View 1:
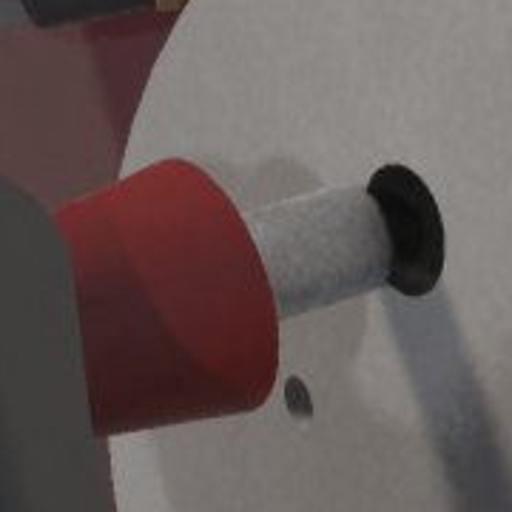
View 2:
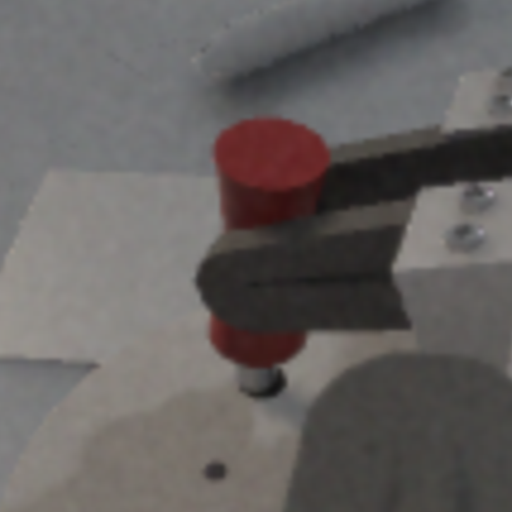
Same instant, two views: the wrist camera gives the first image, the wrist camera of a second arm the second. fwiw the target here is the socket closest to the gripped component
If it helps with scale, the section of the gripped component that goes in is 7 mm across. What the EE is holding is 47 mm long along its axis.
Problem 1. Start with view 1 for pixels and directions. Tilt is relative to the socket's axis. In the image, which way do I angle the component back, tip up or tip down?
Tip down
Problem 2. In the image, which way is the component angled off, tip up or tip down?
Tip up
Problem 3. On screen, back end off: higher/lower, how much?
Lower, 5.6°
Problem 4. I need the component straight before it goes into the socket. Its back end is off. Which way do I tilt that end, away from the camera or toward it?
Away from the camera.
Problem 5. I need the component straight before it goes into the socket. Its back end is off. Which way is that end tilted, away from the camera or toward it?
Toward the camera.
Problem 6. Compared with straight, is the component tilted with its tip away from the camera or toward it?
It's tilted with its tip away from the camera.
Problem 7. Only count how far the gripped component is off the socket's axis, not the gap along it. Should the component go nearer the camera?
Yes
